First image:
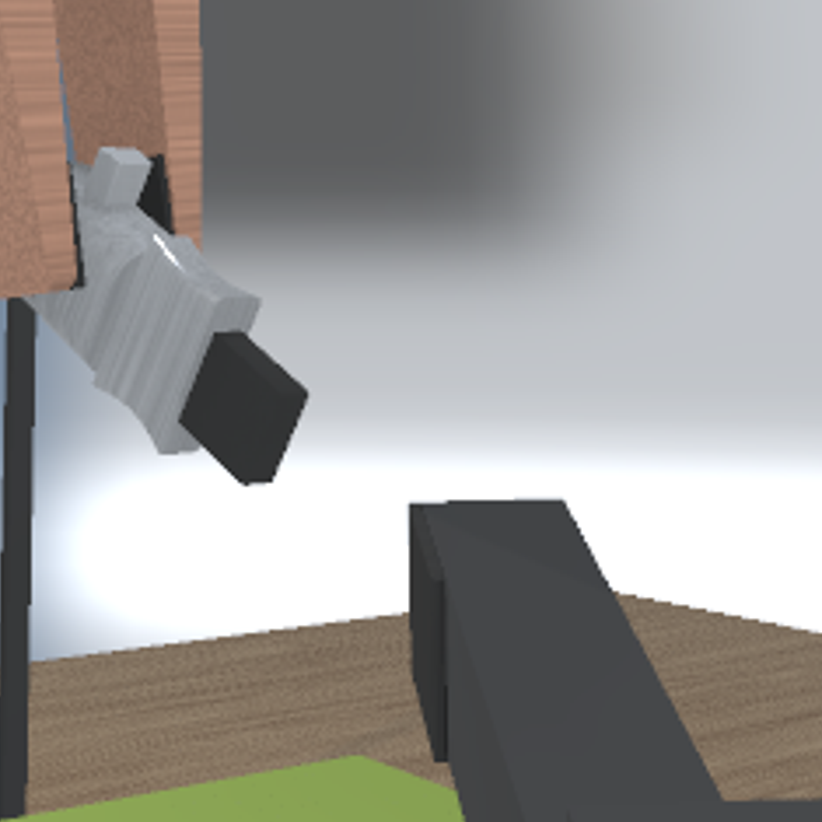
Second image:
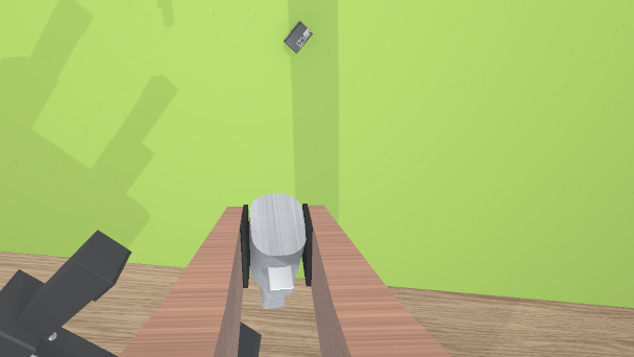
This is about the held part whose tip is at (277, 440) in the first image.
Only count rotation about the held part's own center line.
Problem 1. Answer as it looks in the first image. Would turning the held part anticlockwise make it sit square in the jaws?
yes
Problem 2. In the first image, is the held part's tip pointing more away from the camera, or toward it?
toward
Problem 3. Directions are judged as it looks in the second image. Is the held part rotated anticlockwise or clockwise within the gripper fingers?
anticlockwise
